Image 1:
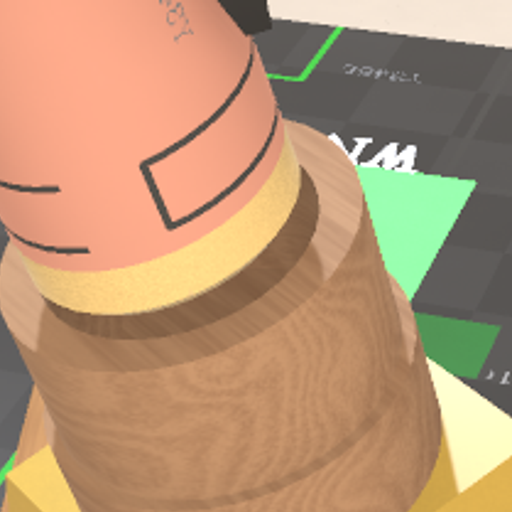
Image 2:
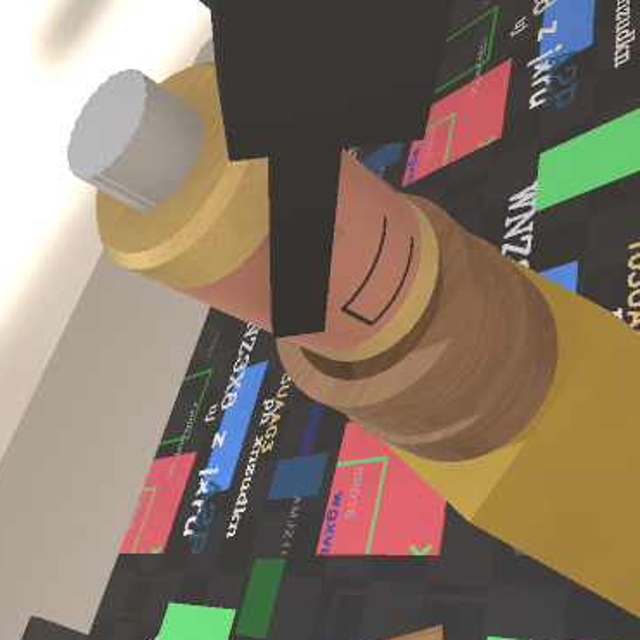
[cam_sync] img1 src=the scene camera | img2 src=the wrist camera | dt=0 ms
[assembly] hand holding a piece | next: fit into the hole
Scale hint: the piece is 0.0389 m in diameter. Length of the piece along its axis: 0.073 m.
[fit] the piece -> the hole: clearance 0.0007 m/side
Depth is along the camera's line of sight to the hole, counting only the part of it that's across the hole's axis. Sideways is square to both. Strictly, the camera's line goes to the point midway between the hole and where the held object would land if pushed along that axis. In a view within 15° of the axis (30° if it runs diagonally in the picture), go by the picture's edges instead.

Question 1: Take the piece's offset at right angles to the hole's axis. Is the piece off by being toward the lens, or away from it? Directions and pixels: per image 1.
Toward the lens, 3.7 mm.

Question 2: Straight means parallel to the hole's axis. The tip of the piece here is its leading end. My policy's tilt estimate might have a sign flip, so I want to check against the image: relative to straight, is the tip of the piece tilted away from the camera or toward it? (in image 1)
The tip is tilted toward the camera.

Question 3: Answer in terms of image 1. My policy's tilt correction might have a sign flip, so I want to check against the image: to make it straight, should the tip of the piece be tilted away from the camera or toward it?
The tip should be tilted away from the camera.

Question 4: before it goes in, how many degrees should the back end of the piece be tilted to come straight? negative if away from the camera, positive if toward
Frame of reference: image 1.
+2°

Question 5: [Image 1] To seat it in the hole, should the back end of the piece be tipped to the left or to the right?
right

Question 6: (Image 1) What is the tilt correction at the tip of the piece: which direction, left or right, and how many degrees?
Left, 2°

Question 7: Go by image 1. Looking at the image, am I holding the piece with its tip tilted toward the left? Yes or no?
No
